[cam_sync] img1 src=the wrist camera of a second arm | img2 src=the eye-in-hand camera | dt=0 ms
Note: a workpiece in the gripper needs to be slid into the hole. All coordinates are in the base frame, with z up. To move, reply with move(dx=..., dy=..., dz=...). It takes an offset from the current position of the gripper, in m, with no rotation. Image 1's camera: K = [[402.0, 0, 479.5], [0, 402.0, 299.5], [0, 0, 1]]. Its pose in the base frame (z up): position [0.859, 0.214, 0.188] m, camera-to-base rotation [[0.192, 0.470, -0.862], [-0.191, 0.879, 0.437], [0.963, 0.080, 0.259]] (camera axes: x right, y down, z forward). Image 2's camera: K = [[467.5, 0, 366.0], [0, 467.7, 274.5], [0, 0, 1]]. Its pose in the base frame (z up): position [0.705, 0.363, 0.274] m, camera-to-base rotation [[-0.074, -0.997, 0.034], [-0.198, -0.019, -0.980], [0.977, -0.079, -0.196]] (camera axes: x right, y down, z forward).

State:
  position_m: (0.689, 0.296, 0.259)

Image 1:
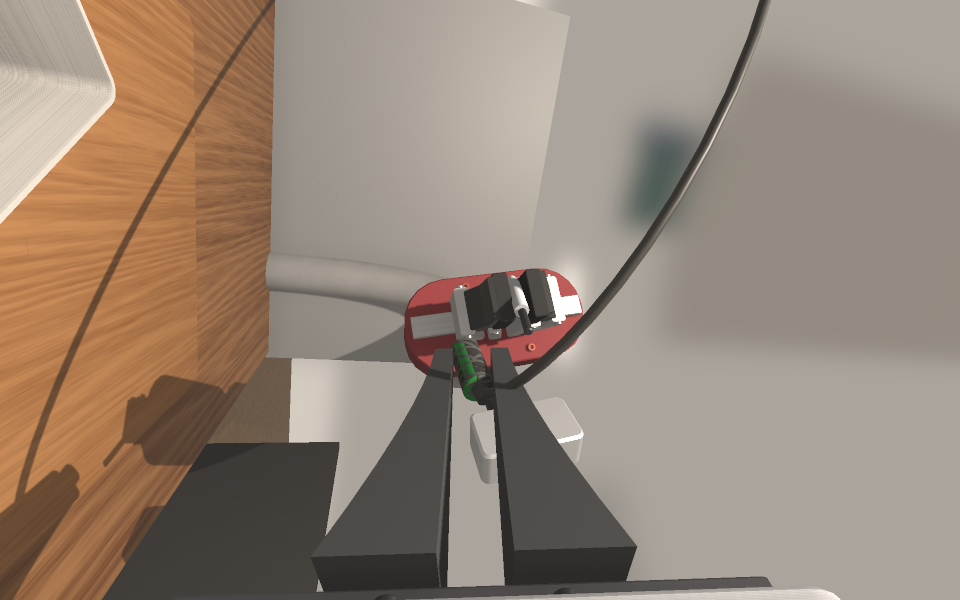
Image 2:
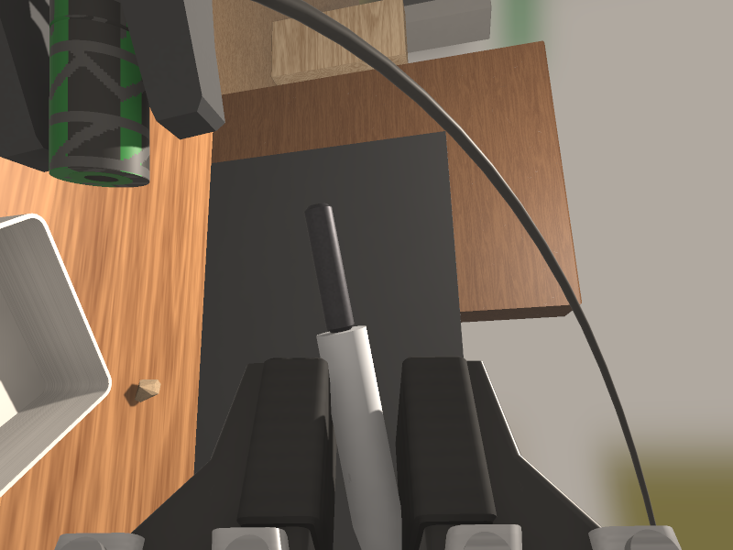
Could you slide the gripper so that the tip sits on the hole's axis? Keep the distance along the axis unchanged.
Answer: move(dx=0.002, dy=0.007, dz=-0.029)

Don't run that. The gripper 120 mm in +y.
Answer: move(dx=0.000, dy=0.120, dz=0.000)
